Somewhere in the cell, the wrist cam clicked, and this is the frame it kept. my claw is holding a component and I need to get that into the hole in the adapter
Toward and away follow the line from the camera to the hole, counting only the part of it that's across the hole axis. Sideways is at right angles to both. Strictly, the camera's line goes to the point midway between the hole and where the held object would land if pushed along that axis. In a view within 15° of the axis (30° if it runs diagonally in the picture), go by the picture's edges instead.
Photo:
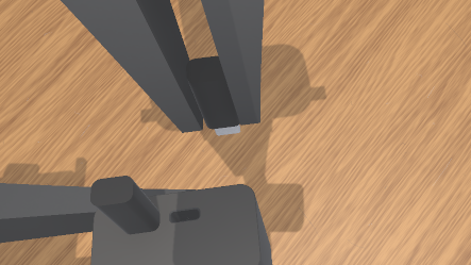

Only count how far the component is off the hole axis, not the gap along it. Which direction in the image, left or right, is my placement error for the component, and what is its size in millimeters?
Right, 23 mm

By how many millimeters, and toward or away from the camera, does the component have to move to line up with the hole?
16 mm toward the camera.
